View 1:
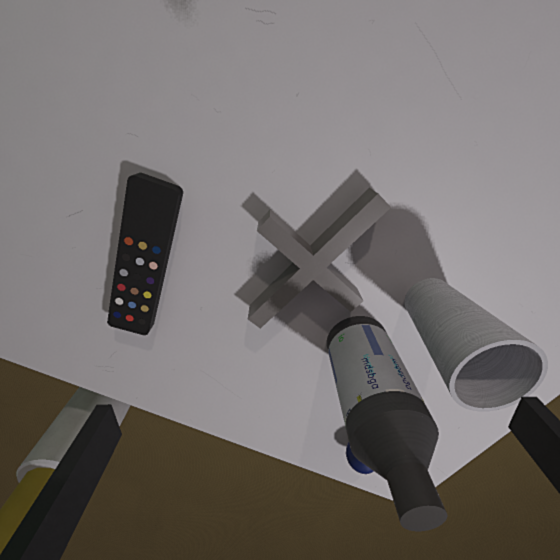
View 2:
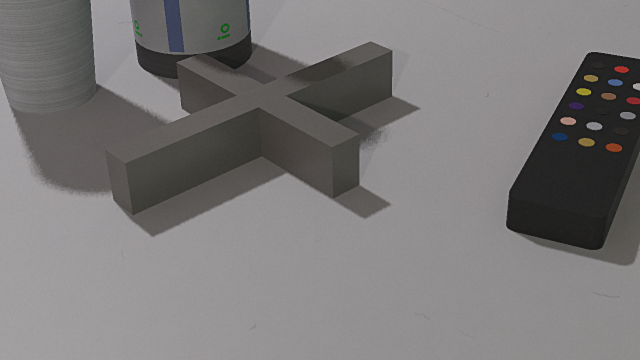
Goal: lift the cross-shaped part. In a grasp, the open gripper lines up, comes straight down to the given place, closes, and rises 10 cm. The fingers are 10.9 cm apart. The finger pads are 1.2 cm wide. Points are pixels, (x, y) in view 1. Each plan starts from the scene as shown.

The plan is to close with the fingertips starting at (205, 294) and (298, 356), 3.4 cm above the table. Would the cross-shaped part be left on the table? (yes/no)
yes

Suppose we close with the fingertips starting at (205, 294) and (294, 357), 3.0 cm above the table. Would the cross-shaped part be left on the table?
Yes

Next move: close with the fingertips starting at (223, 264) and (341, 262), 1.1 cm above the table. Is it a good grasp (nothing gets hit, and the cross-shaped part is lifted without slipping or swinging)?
Yes.

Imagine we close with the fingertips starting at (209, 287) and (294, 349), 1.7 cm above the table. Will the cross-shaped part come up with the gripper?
Yes

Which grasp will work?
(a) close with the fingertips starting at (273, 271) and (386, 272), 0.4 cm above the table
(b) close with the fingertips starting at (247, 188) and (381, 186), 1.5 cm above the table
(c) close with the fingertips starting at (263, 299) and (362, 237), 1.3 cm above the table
(a)

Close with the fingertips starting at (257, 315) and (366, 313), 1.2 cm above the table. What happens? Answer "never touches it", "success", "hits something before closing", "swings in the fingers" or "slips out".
hits something before closing

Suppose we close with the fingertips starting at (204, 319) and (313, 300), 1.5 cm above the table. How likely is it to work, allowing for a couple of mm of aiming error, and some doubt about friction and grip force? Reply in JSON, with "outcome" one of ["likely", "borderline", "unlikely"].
{"outcome": "borderline"}

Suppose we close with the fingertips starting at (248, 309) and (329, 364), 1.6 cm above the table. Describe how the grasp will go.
A finger hits the bottle on the way in.
